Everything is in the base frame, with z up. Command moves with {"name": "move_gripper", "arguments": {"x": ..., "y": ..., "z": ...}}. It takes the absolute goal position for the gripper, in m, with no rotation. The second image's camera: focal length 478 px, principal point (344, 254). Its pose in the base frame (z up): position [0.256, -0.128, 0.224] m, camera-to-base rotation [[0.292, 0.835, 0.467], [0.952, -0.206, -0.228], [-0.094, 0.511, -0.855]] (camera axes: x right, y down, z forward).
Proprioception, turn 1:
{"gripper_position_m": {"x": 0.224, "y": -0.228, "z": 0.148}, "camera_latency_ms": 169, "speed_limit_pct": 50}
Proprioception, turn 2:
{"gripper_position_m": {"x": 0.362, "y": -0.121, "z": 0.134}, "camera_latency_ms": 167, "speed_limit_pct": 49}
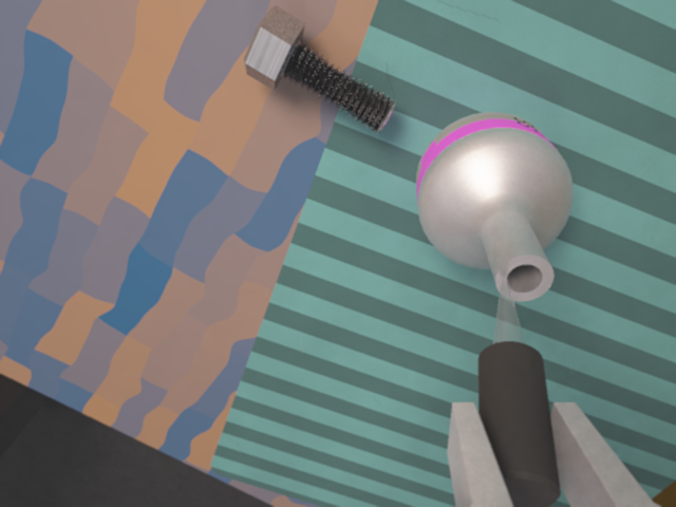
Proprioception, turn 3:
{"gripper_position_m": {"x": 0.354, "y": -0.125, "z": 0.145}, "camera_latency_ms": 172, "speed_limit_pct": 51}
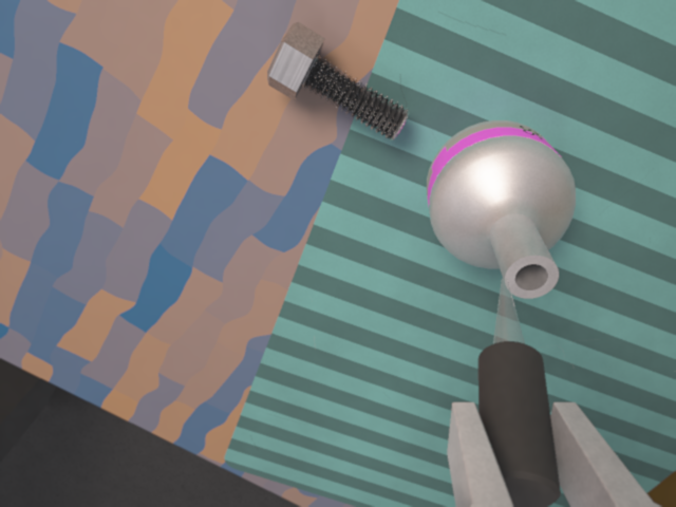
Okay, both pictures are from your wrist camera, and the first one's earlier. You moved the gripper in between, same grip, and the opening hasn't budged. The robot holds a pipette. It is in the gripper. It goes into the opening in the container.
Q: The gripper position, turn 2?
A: {"x": 0.362, "y": -0.121, "z": 0.134}
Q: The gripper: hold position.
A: {"name": "move_gripper", "arguments": {"x": 0.354, "y": -0.125, "z": 0.145}}
